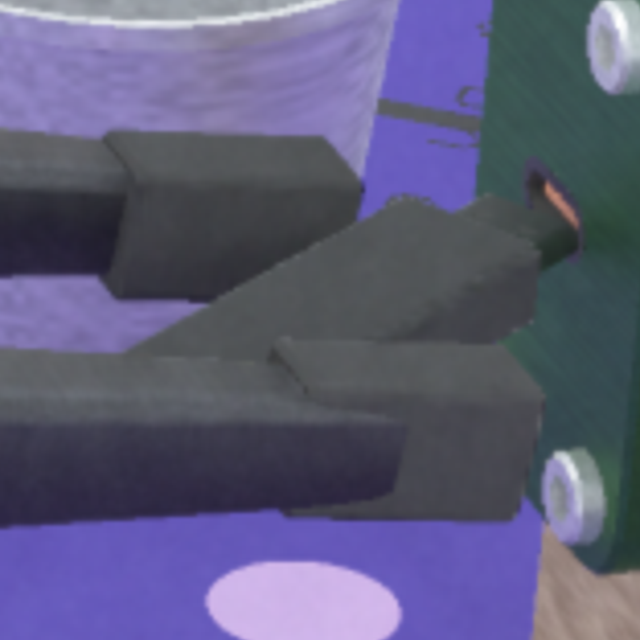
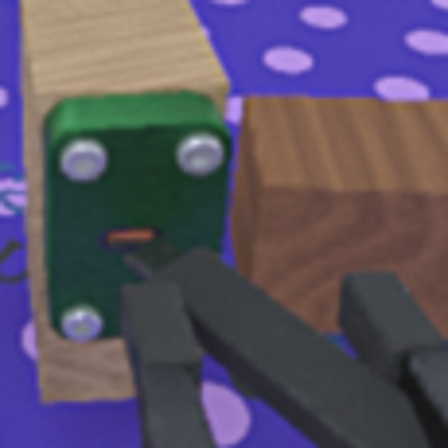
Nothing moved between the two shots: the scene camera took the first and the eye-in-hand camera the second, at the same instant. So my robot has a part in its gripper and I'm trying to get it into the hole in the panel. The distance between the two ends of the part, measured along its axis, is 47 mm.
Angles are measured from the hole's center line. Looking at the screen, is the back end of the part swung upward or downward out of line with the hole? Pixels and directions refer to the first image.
downward
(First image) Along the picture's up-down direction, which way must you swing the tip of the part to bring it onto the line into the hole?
Downward
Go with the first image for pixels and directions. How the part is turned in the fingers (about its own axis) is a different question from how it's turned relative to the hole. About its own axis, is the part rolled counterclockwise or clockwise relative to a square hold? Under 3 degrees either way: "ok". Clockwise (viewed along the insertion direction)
ok
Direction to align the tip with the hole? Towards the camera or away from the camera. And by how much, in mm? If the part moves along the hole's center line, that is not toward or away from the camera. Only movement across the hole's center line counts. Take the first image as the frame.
1 mm away
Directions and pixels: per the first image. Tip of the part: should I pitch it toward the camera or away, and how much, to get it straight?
Toward, 29°
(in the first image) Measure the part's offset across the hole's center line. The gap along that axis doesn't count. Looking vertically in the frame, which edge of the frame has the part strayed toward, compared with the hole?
The bottom edge
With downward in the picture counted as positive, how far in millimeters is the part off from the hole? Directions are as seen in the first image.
+1 mm
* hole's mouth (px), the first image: [553, 209]
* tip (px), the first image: [530, 223]
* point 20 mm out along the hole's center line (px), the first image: [274, 239]
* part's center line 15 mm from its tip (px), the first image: [399, 297]
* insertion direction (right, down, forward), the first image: [0.96, -0.11, 0.27]
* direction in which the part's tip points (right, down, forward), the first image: [0.65, -0.34, 0.68]
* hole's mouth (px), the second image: [131, 239]
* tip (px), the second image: [143, 249]
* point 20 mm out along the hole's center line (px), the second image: [155, 335]
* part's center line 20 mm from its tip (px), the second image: [241, 326]
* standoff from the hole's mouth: 2 mm
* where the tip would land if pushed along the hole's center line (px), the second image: [140, 239]
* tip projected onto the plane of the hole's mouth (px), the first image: [561, 220]
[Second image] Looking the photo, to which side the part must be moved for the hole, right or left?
Left
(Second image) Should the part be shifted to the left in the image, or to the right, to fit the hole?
It should be shifted to the left.
